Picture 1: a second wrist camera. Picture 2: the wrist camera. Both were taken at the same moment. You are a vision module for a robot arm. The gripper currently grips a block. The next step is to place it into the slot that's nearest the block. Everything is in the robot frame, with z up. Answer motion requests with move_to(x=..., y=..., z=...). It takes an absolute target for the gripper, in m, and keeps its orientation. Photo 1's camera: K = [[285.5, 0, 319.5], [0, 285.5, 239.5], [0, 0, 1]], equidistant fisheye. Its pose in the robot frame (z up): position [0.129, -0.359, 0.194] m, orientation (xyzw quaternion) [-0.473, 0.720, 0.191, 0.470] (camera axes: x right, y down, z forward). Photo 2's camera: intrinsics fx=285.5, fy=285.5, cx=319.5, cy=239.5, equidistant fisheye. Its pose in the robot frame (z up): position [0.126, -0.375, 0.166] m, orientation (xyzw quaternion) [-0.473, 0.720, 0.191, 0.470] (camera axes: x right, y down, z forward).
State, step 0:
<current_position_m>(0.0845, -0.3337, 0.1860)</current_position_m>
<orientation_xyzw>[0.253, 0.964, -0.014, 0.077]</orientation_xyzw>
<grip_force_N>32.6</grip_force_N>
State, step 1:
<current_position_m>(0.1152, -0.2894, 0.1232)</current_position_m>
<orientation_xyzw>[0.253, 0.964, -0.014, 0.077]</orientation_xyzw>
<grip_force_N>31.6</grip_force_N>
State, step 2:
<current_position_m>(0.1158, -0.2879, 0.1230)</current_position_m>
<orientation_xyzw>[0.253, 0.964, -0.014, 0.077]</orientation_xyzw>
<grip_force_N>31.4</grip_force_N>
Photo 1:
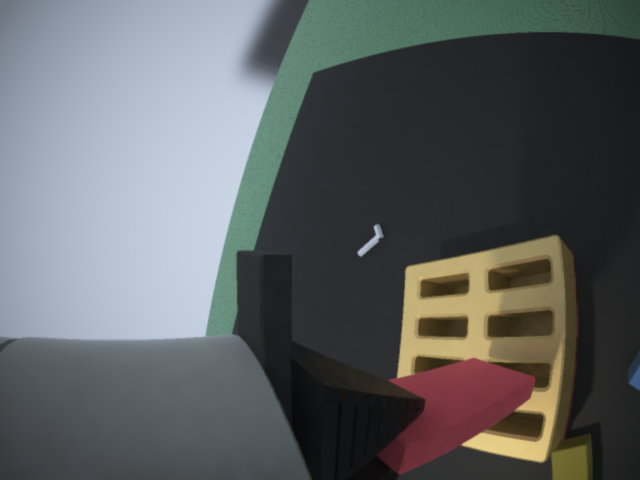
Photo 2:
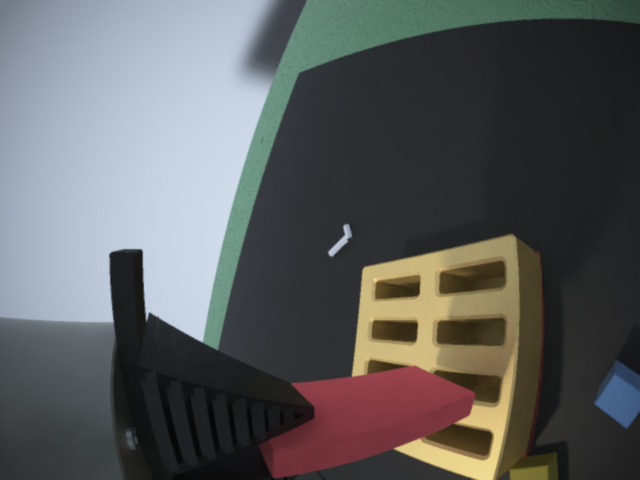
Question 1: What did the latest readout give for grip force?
31.4 N
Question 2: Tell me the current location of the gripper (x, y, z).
(0.1158, -0.2879, 0.1230)
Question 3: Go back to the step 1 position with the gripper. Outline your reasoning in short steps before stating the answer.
Now at (0.1158, -0.2879, 0.1230)
Move by (-0.0006, -0.0015, 0.0002)
x: 0.1158 - 0.0006 = 0.1152
y: -0.2879 - 0.0015 = -0.2894
z: 0.1230 + 0.0002 = 0.1232
=> move_to(x=0.1152, y=-0.2894, z=0.1232)
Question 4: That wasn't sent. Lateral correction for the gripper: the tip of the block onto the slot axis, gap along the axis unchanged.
move_to(x=0.1148, y=-0.2890, z=0.1231)
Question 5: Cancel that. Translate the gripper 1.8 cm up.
move_to(x=0.1158, y=-0.2879, z=0.1410)
